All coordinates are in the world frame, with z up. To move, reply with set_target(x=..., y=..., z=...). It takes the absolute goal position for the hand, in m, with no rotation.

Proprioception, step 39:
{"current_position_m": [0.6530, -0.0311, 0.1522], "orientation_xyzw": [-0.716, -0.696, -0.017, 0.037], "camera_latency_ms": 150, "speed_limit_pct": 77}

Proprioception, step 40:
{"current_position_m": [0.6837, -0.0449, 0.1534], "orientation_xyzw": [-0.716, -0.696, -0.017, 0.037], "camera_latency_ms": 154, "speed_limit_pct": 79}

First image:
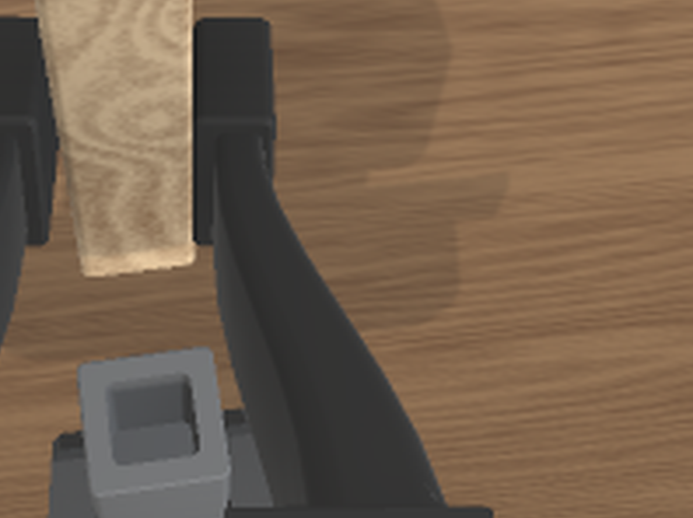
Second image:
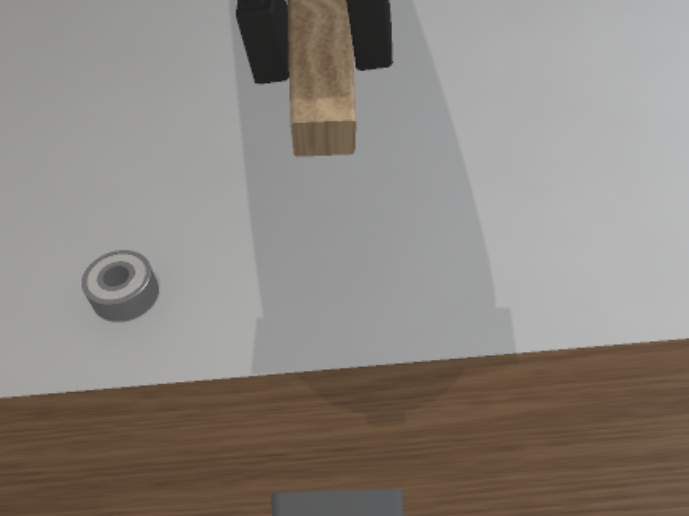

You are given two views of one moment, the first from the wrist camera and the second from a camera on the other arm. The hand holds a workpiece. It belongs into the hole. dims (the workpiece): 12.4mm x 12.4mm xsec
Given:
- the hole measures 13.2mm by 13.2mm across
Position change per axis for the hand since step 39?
[0.0307, -0.0138, 0.0012]
